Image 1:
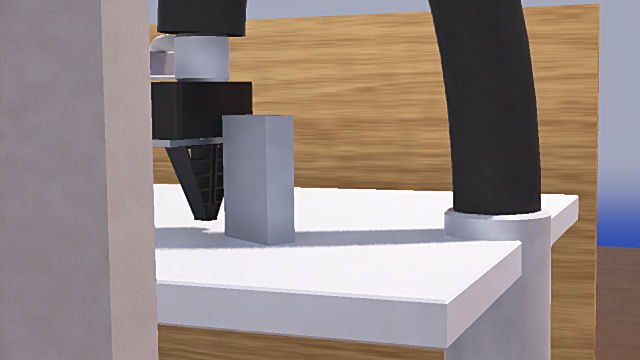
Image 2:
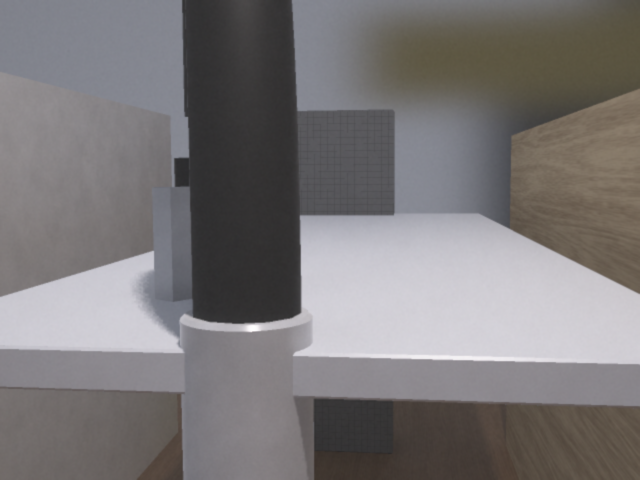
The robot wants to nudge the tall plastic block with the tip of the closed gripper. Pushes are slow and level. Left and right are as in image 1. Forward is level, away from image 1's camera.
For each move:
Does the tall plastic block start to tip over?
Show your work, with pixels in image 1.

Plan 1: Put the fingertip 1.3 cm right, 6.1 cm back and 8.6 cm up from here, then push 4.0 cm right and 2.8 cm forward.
Center of mass: [257, 177]
Path: [211, 123] to [263, 121]
The push is 9.8 cm up, and the edge of the base is 1.3 cm past the center of mass.
Tipping takes table friction over about 0.1, and most tables have more.
Answer: Yes.
